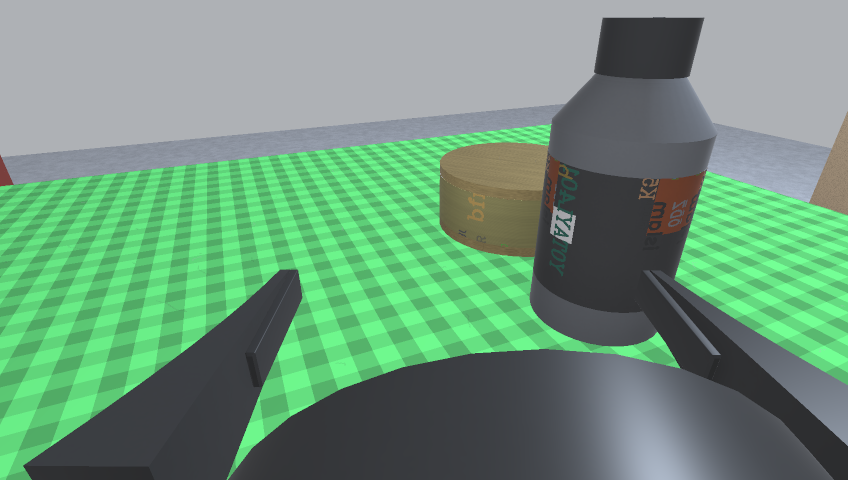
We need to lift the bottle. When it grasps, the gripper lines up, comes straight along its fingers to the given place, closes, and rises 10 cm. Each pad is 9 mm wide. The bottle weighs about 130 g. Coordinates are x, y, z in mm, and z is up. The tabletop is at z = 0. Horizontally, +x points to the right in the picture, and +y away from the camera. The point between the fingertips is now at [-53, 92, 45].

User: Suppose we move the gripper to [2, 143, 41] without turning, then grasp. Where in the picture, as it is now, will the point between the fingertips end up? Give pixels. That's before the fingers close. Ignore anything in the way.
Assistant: [607, 214]

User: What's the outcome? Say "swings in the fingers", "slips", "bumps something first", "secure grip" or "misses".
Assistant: secure grip
